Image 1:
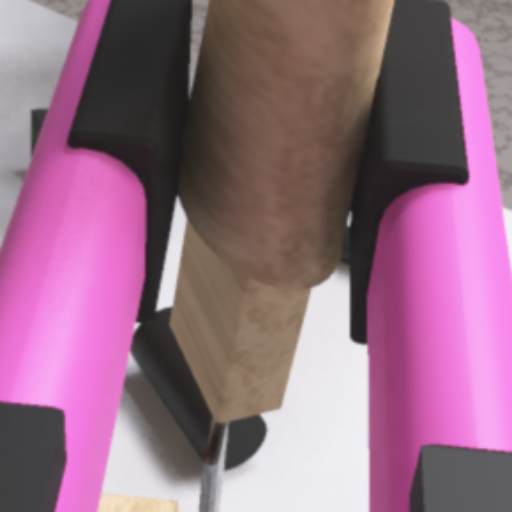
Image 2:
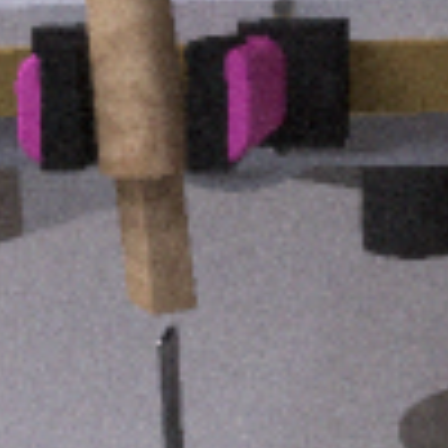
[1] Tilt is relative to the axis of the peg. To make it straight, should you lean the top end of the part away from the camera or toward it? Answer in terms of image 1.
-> away
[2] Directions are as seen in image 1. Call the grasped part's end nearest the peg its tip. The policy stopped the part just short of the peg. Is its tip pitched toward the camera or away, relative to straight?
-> Its tip is pitched away from the camera.
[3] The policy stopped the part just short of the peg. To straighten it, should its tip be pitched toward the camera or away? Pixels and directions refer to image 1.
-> Its tip should be pitched toward the camera.
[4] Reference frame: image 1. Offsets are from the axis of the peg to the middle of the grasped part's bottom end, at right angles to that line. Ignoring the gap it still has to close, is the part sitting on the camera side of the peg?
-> No
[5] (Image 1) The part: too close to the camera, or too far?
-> Too far
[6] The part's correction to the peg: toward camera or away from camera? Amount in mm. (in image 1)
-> Toward camera, 4 mm.
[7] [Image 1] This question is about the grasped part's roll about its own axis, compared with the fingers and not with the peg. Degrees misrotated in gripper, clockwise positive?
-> -27°
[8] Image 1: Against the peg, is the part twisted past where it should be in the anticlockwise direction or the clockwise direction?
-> anticlockwise
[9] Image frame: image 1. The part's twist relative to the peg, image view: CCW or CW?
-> CCW
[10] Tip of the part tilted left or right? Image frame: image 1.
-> Left
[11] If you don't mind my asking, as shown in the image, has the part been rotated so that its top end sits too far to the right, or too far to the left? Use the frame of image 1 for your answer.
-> Its top end sits 4° too far to the right.
